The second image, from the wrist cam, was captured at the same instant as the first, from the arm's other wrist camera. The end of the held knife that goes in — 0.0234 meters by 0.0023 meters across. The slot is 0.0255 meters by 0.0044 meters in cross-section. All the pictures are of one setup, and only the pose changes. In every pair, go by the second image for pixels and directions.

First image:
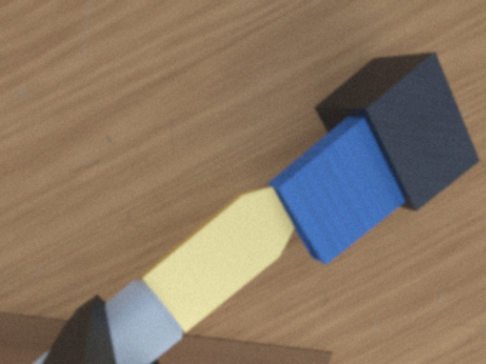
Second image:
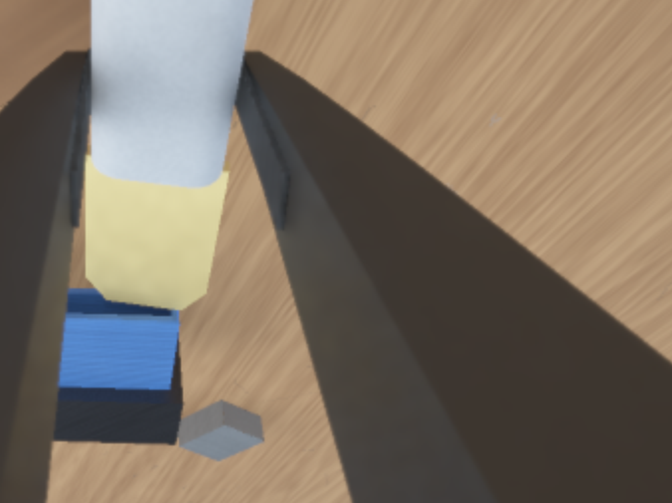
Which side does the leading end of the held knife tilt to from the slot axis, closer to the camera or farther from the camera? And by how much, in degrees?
0 degrees
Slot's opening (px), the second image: [108, 304]
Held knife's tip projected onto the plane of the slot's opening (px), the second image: [143, 304]
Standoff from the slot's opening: 1 mm

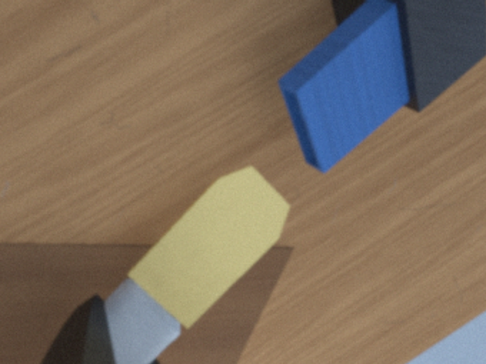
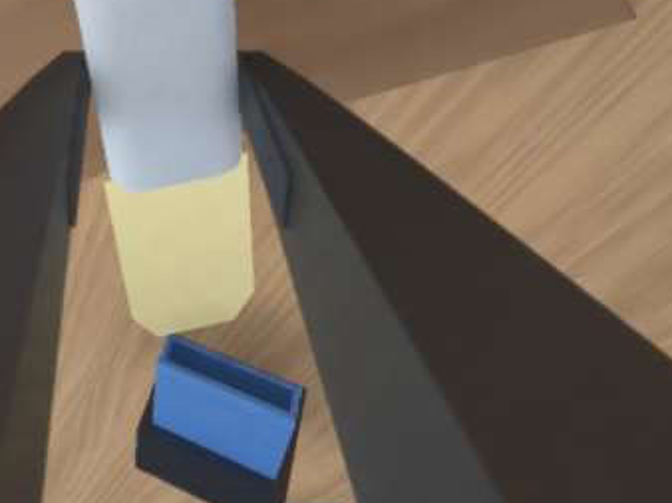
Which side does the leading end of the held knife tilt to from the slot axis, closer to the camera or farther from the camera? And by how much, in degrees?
3 degrees closer
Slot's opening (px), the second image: [228, 374]
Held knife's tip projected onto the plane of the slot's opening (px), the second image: [191, 358]
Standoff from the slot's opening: 13 mm

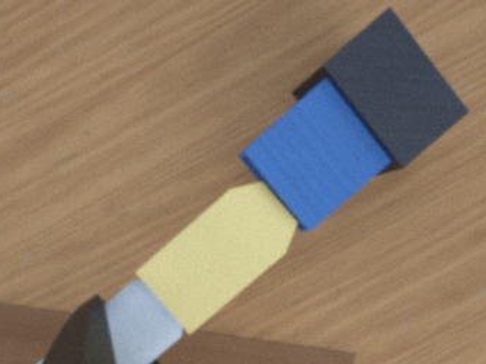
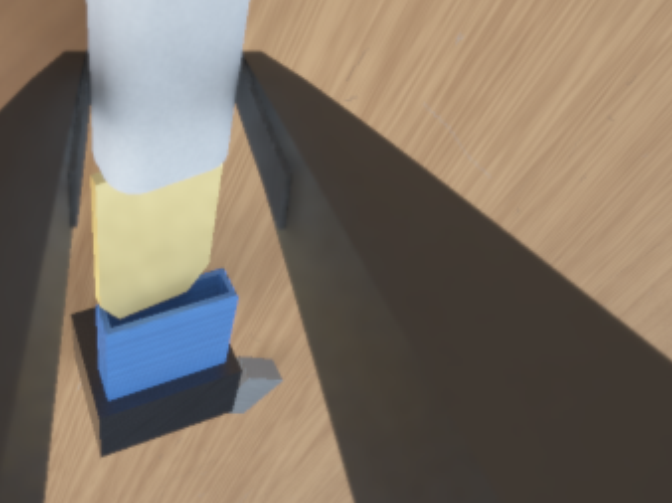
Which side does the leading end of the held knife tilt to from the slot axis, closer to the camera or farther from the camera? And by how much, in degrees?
1 degree closer
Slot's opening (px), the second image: [167, 300]
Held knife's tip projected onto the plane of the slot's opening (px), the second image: [152, 302]
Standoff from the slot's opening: 0 mm

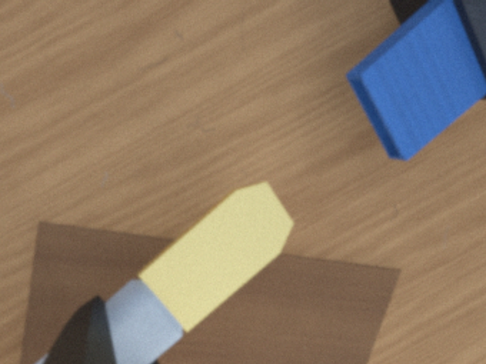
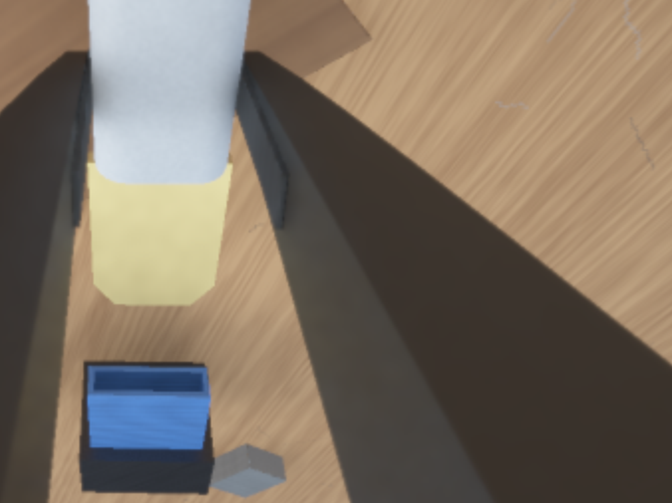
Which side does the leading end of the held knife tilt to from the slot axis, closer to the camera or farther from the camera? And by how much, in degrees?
0 degrees
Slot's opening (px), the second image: [148, 381]
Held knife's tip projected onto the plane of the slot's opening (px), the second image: [148, 381]
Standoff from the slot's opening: 33 mm
